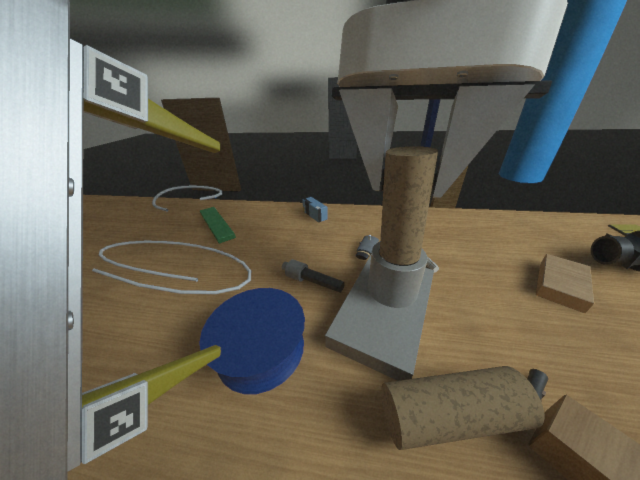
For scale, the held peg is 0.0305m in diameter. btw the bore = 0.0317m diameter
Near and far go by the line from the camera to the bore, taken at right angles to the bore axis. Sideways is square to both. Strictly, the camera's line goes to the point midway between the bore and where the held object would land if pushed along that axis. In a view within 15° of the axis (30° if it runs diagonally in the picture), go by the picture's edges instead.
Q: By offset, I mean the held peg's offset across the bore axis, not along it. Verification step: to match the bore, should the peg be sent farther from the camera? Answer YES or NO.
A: YES
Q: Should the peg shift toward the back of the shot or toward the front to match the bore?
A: Toward the back
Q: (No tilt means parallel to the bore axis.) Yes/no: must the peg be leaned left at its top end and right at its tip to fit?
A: no
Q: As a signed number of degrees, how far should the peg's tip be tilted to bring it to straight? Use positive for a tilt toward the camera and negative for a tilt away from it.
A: -2.7°
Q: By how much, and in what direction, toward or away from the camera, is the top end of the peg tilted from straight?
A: 2.7° away from the camera
